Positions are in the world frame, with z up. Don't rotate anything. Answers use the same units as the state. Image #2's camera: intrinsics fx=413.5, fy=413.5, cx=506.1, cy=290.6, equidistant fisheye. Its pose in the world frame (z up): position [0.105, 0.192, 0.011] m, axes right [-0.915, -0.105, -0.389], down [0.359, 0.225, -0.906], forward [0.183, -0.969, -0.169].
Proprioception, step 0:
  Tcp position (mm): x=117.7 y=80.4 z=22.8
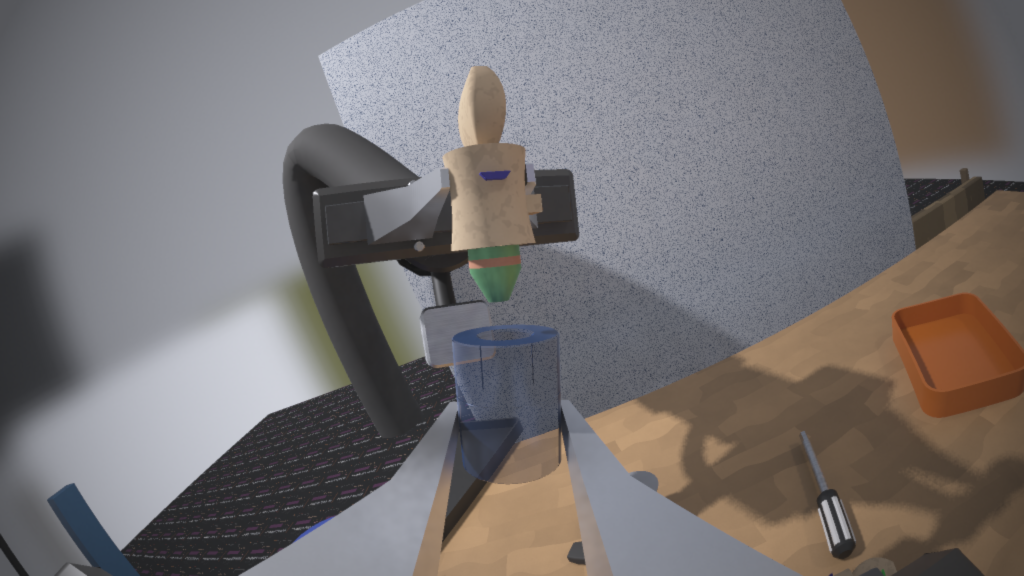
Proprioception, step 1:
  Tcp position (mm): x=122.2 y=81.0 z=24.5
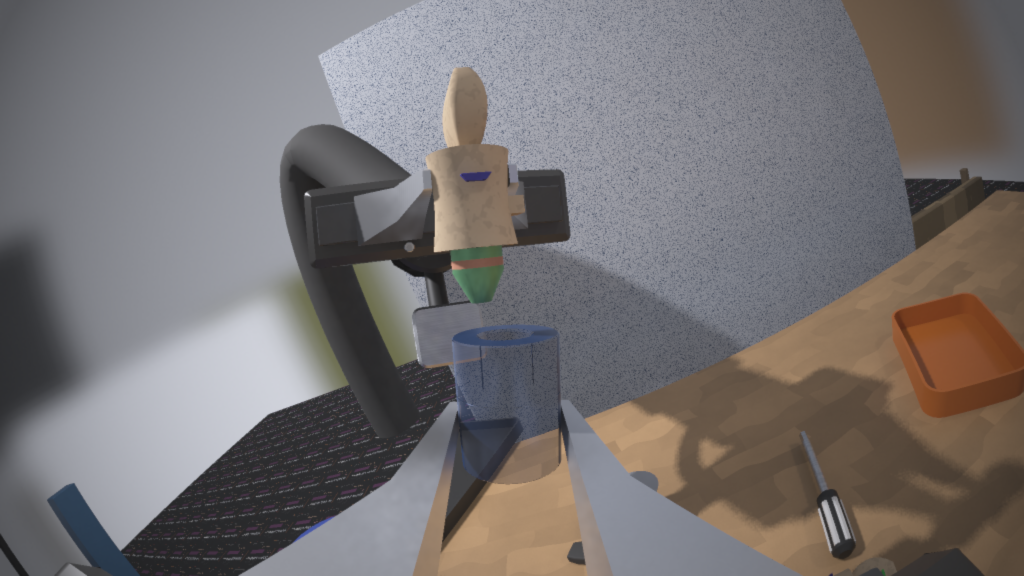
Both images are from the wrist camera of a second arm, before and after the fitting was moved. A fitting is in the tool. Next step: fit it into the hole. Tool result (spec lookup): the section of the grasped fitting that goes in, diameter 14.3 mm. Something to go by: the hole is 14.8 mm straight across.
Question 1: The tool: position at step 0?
x=117.7 y=80.4 z=22.8
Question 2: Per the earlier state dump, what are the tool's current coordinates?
x=122.2 y=81.0 z=24.5
